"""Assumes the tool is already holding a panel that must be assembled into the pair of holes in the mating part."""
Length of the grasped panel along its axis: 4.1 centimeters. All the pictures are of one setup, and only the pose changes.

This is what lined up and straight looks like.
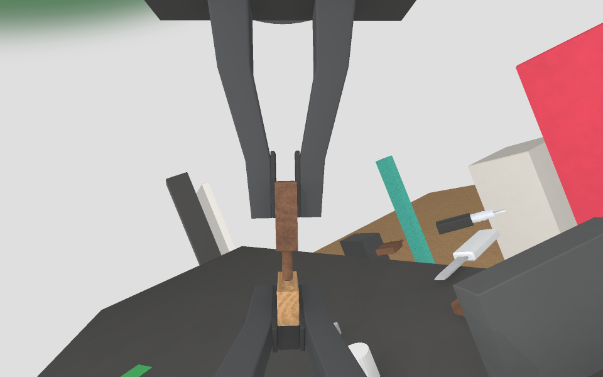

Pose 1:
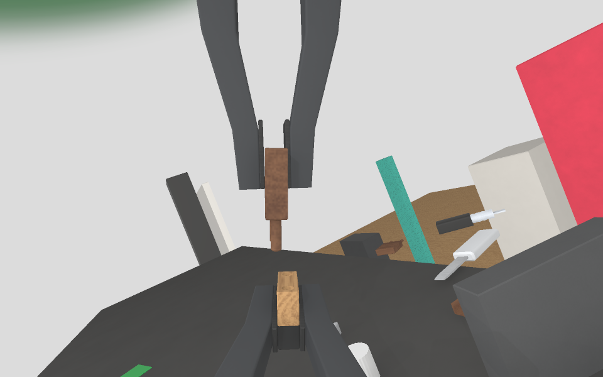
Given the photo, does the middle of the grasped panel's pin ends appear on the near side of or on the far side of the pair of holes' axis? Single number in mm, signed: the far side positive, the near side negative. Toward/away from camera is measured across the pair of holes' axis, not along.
-3

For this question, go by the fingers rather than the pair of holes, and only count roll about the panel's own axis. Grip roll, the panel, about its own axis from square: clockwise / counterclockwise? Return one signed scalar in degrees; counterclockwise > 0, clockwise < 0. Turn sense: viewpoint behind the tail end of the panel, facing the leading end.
0

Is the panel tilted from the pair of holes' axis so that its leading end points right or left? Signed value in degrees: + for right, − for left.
-1
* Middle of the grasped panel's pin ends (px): [275, 246]
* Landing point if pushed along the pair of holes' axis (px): [276, 283]
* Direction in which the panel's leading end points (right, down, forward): [0.00, 1.00, 0.03]

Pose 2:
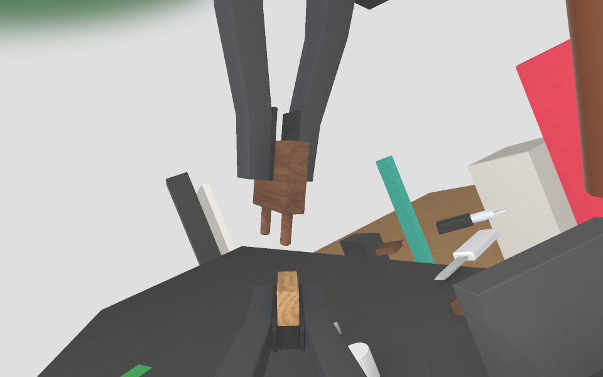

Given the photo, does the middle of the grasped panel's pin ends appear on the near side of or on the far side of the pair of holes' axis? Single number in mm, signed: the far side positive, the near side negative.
-6

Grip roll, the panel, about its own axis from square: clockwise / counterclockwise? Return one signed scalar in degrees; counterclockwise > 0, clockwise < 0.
-3

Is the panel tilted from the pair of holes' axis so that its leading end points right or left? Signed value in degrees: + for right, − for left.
-5
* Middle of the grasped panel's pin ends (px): [274, 239]
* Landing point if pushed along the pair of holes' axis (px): [275, 285]
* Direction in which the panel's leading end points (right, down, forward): [-0.07, 0.99, 0.08]

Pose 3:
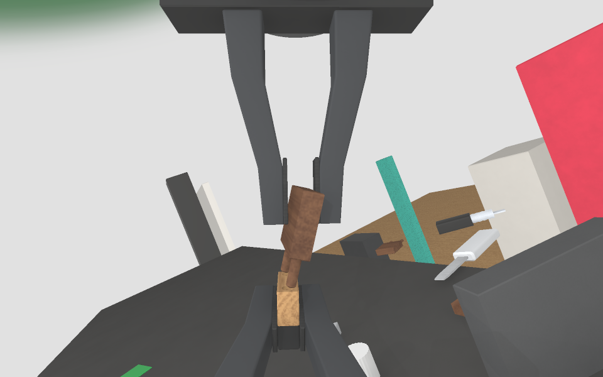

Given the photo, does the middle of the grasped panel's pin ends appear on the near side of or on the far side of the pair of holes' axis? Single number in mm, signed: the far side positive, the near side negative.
0

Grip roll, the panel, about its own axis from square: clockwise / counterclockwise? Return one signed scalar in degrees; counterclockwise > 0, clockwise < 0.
8

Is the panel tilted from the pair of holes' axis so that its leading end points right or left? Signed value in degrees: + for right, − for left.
-13
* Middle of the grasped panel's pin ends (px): [287, 278]
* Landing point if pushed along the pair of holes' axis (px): [287, 280]
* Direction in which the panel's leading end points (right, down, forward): [-0.21, 0.98, 0.05]

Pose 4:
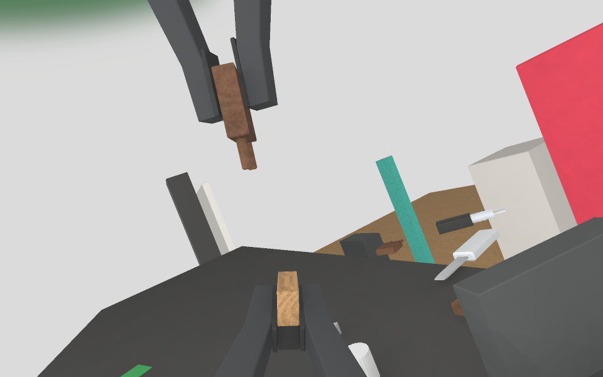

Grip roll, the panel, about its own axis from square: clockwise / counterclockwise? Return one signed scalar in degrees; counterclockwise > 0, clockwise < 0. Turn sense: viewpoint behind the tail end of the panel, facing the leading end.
18

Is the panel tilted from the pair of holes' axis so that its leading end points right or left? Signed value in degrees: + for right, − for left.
11
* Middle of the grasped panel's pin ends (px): [250, 169]
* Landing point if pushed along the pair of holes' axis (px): [253, 281]
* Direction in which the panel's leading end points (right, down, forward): [0.21, 0.97, 0.07]

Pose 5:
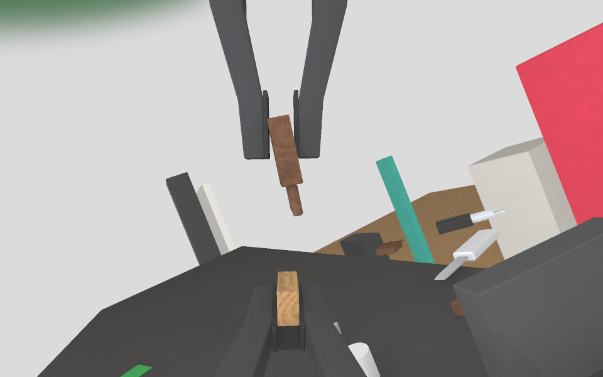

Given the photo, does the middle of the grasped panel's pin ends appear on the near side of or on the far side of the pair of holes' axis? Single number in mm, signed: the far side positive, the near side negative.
2

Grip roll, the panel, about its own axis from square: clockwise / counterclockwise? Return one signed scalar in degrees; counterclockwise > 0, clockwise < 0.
2

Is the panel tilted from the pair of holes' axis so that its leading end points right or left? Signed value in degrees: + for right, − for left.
11
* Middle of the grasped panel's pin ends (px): [296, 212]
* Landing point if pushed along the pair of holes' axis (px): [298, 279]
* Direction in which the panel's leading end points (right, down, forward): [0.21, 0.98, 0.06]

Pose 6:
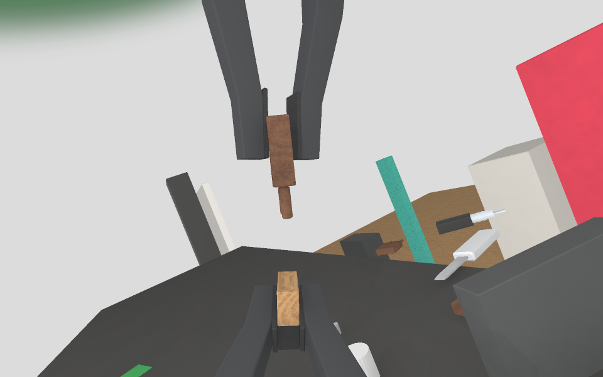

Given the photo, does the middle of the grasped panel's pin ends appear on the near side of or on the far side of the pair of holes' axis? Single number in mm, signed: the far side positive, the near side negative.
-2

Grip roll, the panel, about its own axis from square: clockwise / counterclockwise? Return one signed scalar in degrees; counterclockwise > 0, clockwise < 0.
-21

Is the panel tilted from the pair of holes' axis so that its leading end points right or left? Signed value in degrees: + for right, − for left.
5
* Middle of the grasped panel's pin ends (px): [286, 216]
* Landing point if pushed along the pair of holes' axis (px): [287, 282]
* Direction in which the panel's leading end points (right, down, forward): [0.10, 0.99, 0.03]

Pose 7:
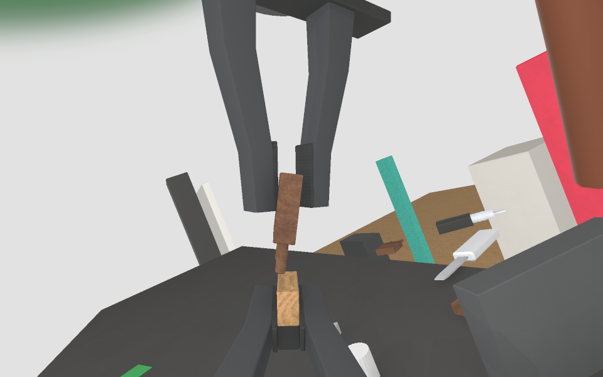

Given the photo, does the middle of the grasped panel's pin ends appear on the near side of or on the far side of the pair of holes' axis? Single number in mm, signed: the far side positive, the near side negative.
-2

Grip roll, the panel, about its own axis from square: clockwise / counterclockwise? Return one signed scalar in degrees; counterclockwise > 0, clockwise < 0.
-31

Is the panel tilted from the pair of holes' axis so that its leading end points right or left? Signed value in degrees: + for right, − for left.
-8
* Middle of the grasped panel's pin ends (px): [279, 266]
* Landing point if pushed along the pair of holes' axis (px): [280, 282]
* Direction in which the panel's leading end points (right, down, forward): [-0.11, 0.99, 0.05]
